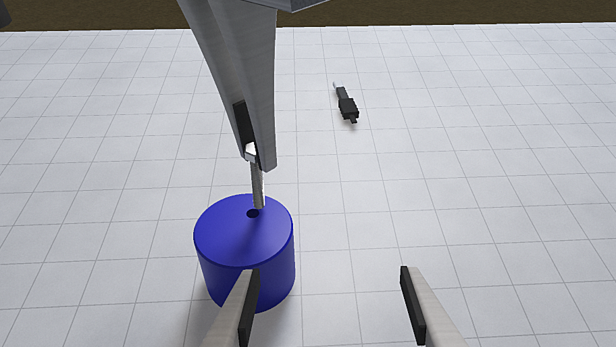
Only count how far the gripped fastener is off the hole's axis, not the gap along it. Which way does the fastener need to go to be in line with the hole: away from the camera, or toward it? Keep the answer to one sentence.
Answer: It needs to go toward the camera.

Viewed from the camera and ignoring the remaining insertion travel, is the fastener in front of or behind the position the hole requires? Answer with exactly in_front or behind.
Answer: behind

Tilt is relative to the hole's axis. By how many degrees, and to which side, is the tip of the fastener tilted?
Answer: 2° to the left

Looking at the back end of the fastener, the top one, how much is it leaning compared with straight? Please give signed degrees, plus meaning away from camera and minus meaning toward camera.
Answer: -4°

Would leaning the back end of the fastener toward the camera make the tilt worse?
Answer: Yes

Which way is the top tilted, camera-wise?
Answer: Toward the camera.

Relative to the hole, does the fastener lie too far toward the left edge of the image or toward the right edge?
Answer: It lies too far toward the right edge.

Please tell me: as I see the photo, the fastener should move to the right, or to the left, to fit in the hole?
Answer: To the left
